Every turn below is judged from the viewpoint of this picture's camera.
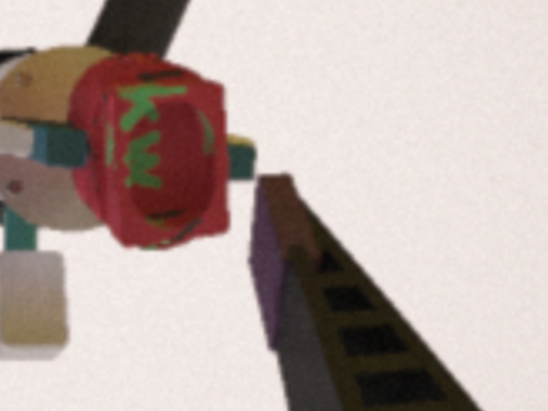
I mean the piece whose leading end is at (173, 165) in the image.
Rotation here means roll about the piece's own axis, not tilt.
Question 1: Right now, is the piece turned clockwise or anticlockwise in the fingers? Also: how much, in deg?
11° anticlockwise
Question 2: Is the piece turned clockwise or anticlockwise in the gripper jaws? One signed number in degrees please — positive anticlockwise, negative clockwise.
11
